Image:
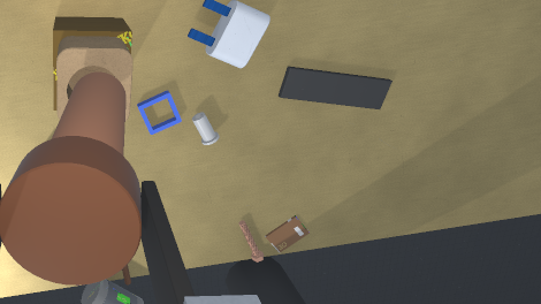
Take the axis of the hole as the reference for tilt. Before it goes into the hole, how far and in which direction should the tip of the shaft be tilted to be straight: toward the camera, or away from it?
2° toward the camera
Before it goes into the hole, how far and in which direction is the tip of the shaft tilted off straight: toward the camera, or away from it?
2° away from the camera
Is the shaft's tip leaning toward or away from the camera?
It's leaning away from the camera.
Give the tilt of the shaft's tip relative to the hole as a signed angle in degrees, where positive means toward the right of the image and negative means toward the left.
+7°
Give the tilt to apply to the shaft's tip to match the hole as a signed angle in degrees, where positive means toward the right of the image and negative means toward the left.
-7°
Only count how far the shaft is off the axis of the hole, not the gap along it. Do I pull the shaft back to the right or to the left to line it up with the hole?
left
